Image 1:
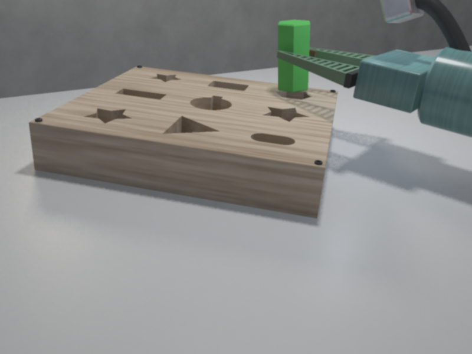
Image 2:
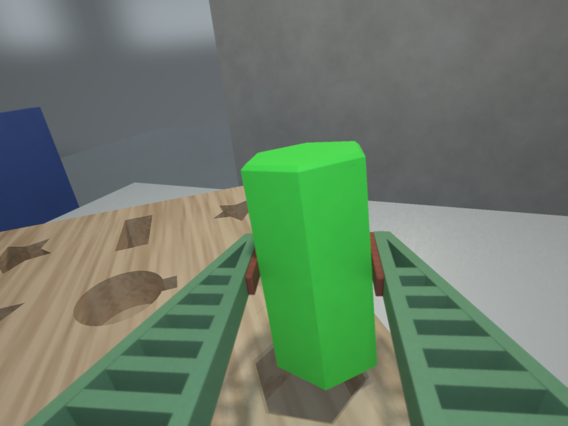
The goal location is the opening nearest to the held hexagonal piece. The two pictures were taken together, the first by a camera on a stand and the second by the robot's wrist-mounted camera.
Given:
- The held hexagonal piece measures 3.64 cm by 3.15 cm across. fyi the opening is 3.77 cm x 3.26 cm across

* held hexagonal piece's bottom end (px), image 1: (293, 88)
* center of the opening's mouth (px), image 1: (293, 94)
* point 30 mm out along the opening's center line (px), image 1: (297, 65)
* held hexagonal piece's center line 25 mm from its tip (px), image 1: (293, 64)
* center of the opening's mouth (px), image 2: (308, 368)
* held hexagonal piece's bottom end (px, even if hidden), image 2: (326, 347)
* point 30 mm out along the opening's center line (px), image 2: (301, 298)
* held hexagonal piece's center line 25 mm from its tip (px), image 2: (319, 285)
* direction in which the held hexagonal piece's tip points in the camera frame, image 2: [0.14, 0.93, 0.34]
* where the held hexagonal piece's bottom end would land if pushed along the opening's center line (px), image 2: (327, 356)
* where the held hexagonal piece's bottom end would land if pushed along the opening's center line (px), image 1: (292, 91)
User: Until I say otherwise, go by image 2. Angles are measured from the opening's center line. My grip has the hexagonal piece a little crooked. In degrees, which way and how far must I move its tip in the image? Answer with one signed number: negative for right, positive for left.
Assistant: 3°
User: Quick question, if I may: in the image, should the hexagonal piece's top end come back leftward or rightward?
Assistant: It should come back 3° rightward.
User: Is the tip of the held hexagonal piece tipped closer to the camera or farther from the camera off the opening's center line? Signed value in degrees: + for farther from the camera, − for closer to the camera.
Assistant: -5
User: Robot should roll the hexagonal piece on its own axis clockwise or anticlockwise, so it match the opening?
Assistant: anticlockwise
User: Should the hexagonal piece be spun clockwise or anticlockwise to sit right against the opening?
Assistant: anticlockwise
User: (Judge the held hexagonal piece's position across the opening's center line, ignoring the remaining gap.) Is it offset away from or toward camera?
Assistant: Away
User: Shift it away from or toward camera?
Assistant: Toward
